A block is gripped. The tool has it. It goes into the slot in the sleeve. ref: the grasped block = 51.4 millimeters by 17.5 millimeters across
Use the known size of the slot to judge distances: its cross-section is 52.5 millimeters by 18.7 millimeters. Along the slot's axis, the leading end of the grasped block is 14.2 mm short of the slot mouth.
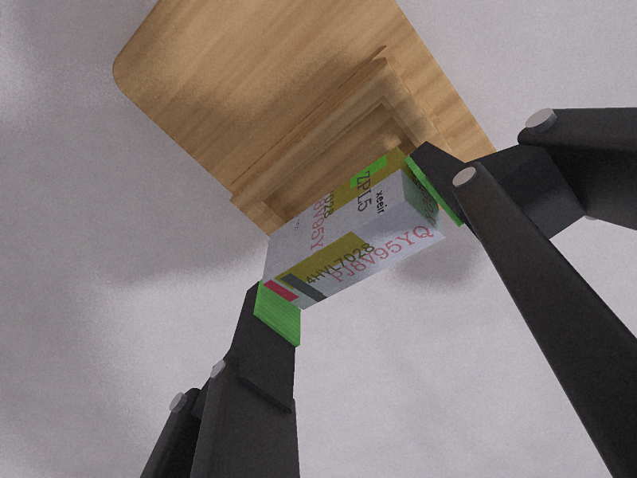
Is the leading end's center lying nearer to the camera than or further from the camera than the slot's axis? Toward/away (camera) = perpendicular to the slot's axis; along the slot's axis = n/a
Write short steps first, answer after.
Leading end at (345, 210), slot at (335, 178)
Gap along the axis ≈ 14.2 mm
Pushed straight in, it lands at (346, 190)
Its miss has a component of 11.0 px further from the camera
Scale that way ≈ 2.71 px/mm
Offset = 11.0 / 2.71 = 4.1 mm
Final answer: Further

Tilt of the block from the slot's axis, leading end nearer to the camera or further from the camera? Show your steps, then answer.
If it were straight, the block would be seen about 29° from end-on
It's seen about 43° from end-on
Its back end leans 43 - 29 = 14° further from the camera, so its leading end points nearer to the camera
Final answer: Nearer

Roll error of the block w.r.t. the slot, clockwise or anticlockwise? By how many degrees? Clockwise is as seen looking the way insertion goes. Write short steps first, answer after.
Across its leading end, its midline runs from (289, 247) to (415, 165)
Matched to the slot, that would run from (288, 245) to (417, 167)
So it's rolled about 2° anticlockwise
Final answer: Anticlockwise, 2°
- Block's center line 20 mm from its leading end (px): (345, 260)
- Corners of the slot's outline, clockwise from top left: (261, 204), (382, 104), (417, 150), (297, 238)
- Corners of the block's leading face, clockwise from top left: (270, 233), (396, 145), (433, 184), (307, 259)
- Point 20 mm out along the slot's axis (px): (333, 207)
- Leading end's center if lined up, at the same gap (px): (334, 198)
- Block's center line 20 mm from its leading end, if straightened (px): (344, 247)
